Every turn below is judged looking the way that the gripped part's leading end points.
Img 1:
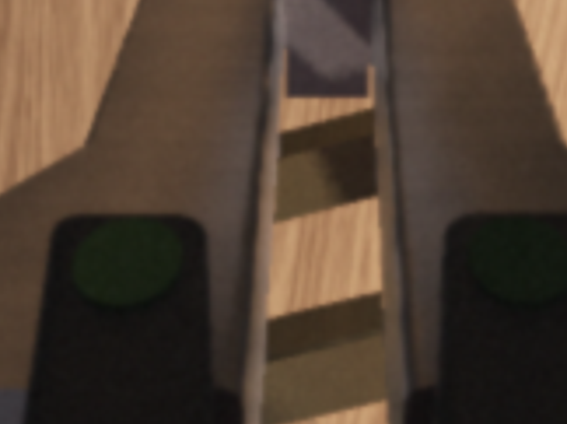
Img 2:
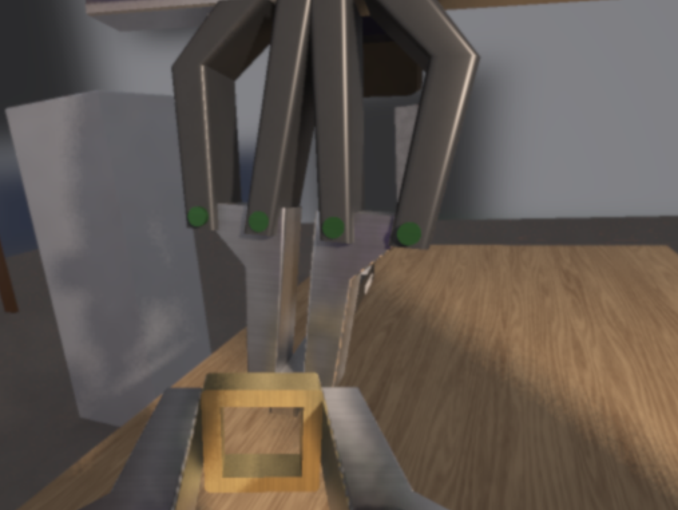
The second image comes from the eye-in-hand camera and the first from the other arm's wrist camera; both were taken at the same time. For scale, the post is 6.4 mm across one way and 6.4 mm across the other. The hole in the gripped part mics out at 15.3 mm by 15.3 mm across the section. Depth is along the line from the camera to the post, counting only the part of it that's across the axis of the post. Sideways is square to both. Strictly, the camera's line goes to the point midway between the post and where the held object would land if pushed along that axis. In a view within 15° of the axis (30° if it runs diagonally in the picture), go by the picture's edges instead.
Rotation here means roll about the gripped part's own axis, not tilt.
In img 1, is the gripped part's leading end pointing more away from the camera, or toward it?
Toward
